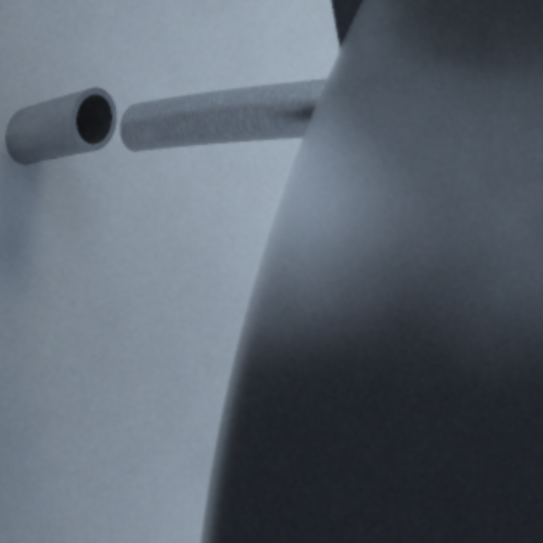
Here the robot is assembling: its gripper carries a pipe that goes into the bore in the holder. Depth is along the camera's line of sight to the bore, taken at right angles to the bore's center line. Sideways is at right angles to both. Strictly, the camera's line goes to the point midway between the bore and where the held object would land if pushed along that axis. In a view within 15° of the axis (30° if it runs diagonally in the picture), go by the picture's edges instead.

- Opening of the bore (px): x=94, y=119
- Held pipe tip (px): x=137, y=127
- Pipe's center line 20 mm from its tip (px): x=217, y=117
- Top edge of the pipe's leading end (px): x=136, y=102
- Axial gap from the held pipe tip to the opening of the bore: 16.1 mm
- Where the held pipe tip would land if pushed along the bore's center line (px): x=84, y=137

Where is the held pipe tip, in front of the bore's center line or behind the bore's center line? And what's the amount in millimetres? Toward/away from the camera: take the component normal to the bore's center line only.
2.8 mm in front

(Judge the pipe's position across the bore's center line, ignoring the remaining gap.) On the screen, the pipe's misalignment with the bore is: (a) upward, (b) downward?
(b) downward

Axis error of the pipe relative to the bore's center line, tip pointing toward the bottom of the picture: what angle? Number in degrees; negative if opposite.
-1

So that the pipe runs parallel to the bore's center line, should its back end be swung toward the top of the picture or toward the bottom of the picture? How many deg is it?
1° up
